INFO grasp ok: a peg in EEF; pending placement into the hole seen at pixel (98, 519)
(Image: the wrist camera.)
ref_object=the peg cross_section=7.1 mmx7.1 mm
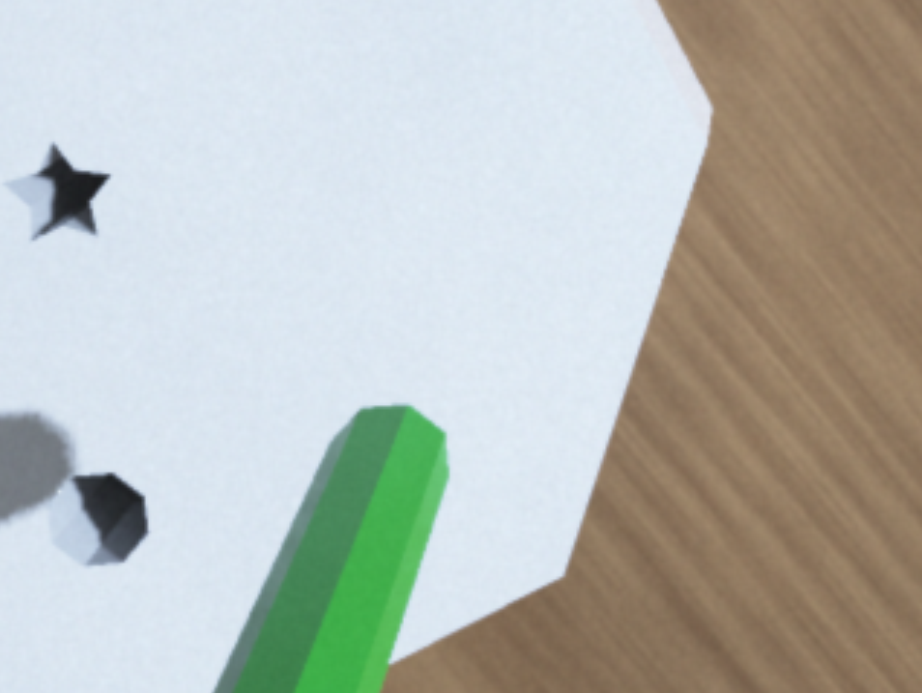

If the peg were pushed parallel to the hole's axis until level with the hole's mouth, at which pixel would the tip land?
[466, 305]
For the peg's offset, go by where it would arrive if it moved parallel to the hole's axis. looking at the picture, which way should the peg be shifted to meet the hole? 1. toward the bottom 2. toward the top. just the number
1
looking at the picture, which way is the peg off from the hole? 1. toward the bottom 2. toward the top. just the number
2
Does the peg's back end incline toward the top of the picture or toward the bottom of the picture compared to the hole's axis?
down
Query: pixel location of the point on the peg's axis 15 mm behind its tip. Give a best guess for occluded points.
[349, 560]
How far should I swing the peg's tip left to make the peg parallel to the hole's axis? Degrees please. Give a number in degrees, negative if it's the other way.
0
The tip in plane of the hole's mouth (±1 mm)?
no
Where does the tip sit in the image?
[390, 458]
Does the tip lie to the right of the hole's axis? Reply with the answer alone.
yes
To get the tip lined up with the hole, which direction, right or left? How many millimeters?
28.6 mm left
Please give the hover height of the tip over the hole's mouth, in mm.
37.3
